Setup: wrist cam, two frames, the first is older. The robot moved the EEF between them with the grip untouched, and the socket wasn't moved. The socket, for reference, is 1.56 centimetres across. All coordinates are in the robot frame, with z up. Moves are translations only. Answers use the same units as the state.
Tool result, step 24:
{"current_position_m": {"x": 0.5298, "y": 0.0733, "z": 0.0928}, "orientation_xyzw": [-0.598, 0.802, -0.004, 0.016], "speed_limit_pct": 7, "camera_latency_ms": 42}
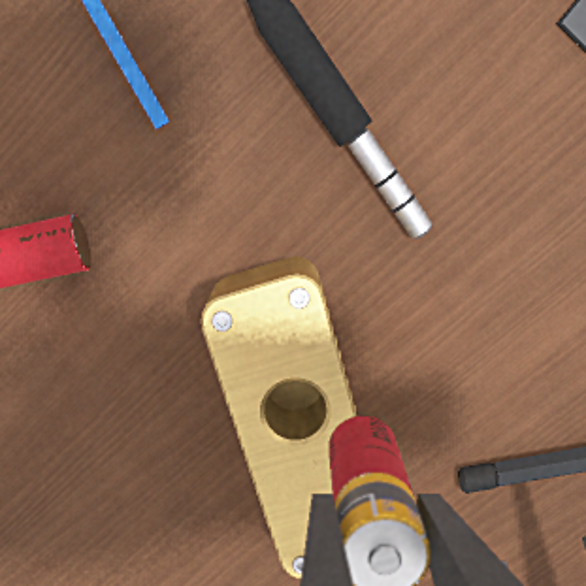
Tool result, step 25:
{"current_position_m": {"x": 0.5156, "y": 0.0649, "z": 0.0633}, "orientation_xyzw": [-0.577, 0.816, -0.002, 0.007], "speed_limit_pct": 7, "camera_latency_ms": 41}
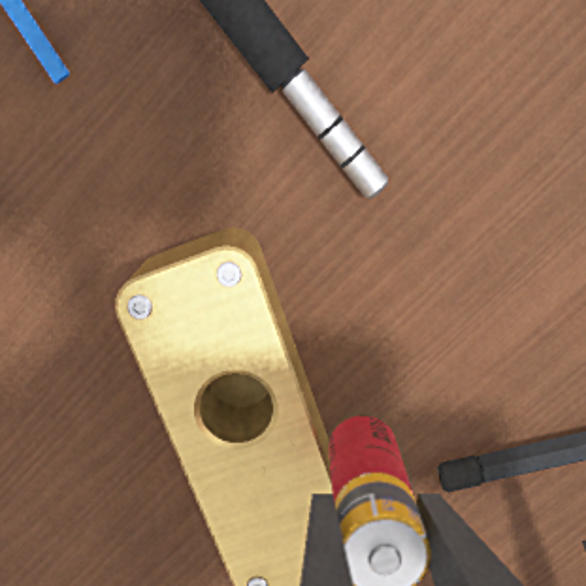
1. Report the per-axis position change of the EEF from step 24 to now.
{"x": -0.0142, "y": -0.0084, "z": -0.0295}
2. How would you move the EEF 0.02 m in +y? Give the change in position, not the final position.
{"x": 0.0000, "y": 0.0200, "z": 0.0000}
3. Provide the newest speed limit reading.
7%
